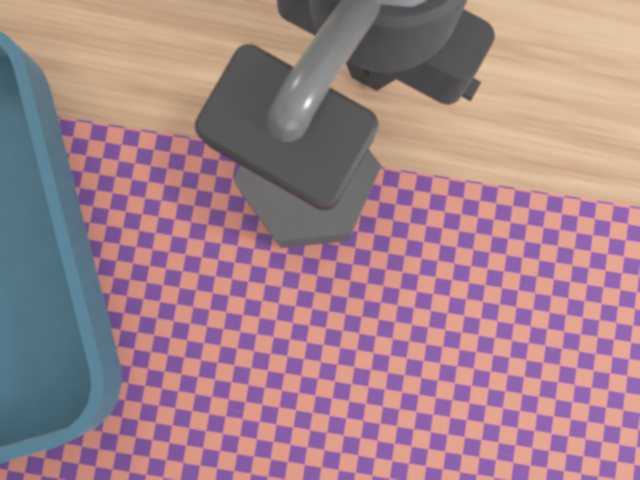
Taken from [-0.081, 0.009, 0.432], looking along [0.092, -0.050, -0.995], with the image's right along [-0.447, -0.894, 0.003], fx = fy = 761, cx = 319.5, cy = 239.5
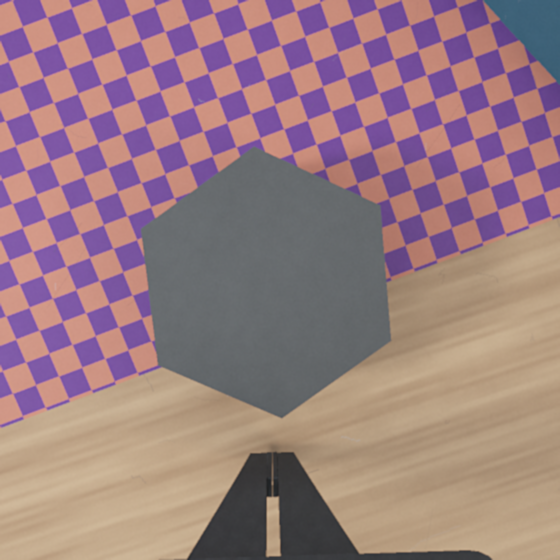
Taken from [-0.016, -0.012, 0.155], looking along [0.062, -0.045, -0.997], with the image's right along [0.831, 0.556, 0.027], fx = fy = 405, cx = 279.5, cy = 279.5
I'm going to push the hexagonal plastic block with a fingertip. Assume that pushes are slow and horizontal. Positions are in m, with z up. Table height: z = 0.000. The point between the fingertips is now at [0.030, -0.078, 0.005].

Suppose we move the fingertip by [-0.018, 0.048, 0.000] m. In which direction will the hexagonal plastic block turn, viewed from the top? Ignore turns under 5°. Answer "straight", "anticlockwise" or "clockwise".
anticlockwise
